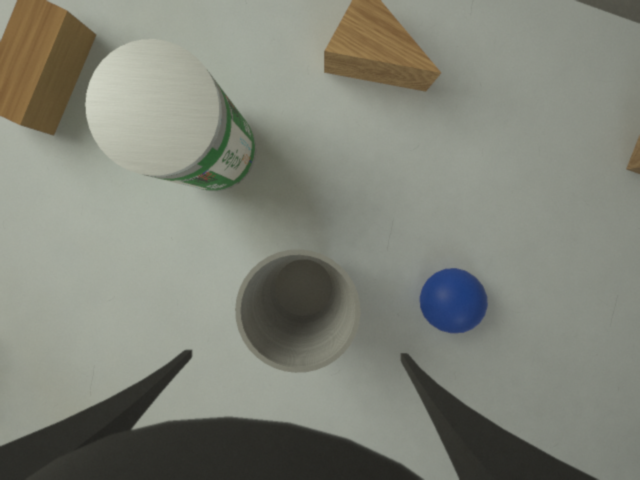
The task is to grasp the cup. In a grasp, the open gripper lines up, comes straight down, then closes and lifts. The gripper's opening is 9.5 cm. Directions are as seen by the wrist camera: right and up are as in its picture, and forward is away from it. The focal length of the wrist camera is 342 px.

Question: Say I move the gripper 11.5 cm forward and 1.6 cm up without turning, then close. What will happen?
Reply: It's held firmly, and lifts cleanly.

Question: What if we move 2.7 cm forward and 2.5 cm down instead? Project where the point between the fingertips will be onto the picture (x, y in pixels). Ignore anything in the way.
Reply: [299, 385]

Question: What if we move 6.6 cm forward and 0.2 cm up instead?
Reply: [303, 317]

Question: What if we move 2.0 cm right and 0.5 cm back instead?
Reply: [340, 359]
